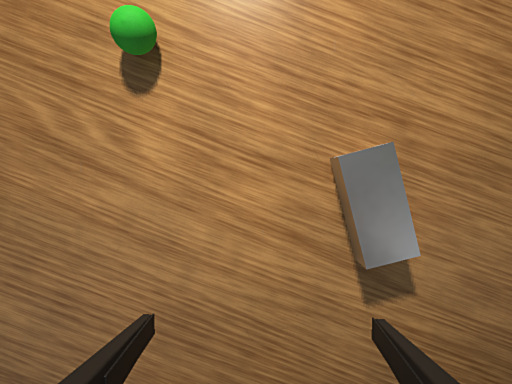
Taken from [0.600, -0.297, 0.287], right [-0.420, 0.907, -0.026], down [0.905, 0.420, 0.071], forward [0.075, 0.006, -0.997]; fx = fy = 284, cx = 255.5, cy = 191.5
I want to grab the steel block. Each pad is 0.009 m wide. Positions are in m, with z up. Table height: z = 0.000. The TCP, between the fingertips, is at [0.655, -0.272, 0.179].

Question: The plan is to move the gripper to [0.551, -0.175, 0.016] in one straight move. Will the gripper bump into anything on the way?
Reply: Yes.
